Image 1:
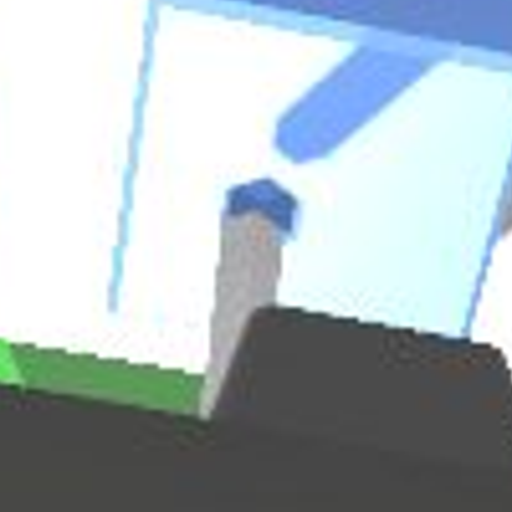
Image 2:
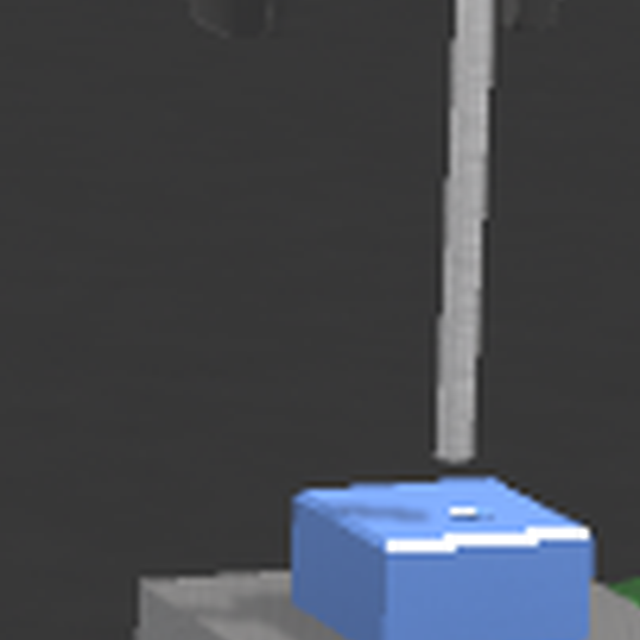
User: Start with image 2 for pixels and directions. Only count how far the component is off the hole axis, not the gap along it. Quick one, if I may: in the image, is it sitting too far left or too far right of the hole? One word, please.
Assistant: left
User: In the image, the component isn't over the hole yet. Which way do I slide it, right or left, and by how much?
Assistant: Right, 1.6 mm
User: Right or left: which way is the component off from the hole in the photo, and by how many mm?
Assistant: Left, 1.6 mm
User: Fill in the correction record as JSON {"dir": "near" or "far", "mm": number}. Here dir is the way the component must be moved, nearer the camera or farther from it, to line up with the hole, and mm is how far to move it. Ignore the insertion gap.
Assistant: {"dir": "far", "mm": 1.5}
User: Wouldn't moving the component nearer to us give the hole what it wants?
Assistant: No
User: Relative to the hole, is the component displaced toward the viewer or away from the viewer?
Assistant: Toward the viewer
